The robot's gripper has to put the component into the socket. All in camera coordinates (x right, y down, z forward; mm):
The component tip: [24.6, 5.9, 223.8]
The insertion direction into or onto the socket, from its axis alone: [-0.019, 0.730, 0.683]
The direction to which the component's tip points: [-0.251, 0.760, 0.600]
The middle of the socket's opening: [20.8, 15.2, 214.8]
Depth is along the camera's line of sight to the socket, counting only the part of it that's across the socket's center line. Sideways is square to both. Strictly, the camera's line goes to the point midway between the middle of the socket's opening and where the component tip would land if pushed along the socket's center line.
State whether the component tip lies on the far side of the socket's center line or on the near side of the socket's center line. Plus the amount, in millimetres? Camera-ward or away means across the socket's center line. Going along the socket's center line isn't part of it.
13 mm to the far side
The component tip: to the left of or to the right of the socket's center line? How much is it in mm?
2 mm right
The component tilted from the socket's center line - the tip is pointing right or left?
Left
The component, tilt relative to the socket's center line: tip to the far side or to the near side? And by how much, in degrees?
7 degrees to the near side
